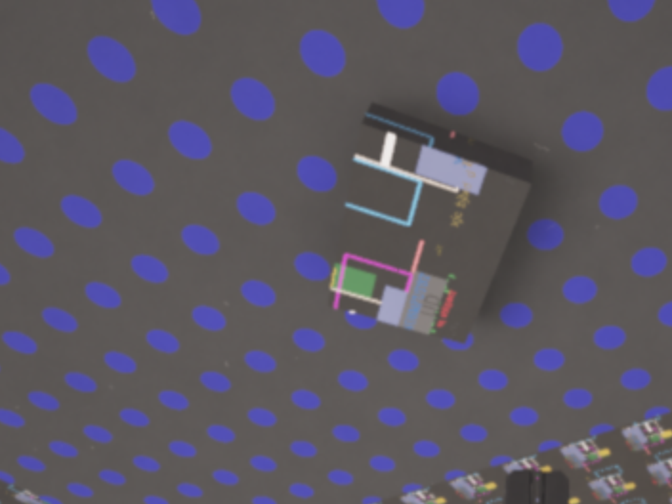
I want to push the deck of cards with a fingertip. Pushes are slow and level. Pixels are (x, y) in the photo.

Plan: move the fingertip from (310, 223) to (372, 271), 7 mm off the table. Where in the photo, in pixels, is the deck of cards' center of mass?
(423, 237)

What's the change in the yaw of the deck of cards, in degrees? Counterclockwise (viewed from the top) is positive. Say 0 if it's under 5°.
22
